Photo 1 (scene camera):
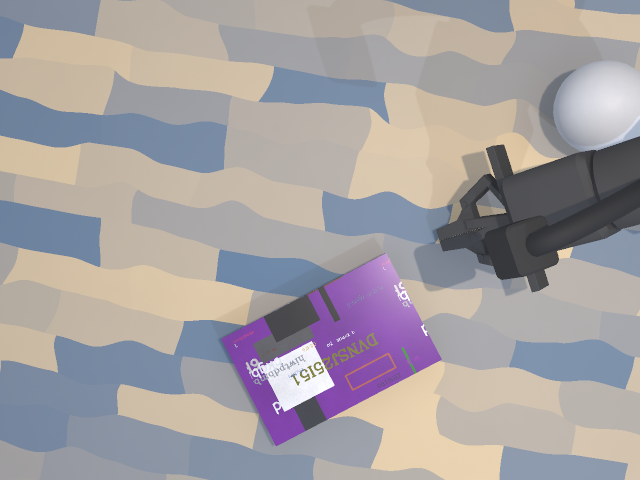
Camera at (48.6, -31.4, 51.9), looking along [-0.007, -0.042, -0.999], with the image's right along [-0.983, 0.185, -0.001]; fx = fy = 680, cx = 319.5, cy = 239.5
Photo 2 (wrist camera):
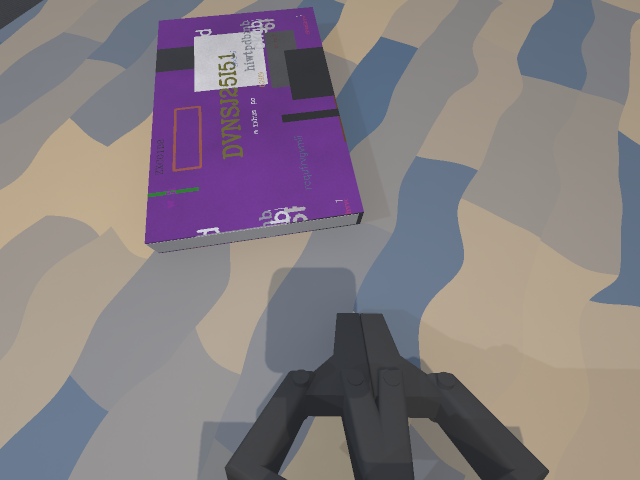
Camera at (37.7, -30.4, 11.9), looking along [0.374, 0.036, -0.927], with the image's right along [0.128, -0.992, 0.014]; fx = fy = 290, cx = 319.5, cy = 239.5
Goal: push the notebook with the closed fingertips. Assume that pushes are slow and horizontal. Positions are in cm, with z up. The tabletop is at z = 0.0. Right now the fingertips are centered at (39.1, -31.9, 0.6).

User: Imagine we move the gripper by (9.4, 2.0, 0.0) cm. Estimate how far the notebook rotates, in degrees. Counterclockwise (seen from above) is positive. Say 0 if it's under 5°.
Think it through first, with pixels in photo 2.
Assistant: The push goes from (358, 322) to (334, 126).
In photo 2, it goes mostly up.
The center of mass is at (248, 110).
The push's line passes right of the center of mass.
Pushing up, right of the center of mass, turns it counterclockwise.
Answer: 21
